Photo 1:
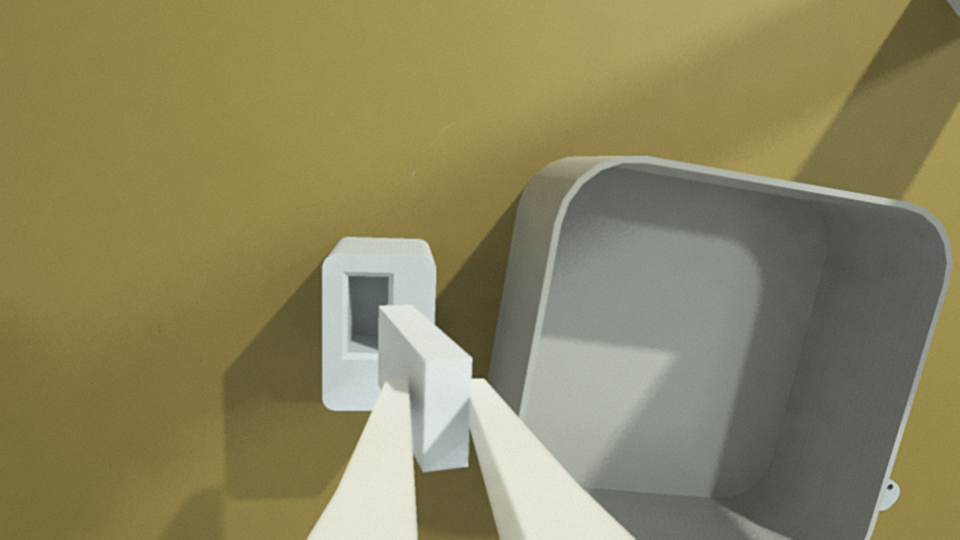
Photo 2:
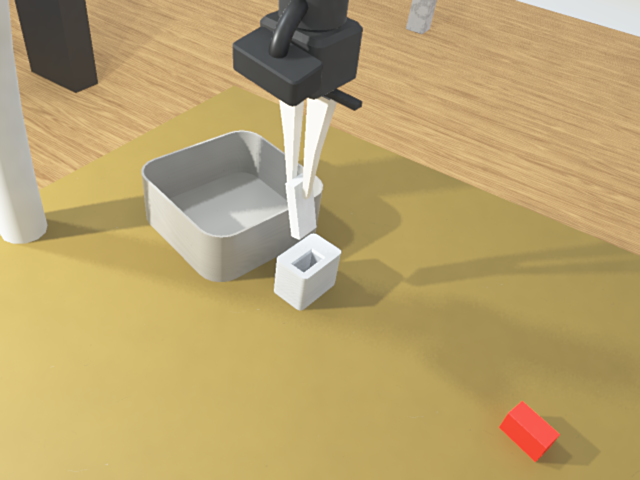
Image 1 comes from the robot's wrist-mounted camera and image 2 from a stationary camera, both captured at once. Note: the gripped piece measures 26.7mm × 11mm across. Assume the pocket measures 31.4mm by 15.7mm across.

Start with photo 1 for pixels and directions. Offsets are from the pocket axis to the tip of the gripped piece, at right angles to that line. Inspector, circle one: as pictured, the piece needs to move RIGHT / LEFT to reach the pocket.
Left
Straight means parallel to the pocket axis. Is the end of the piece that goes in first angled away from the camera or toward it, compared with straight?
away
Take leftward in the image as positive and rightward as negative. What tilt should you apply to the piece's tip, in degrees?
-11°
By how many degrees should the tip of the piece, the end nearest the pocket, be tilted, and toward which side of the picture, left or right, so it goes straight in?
11° to the right
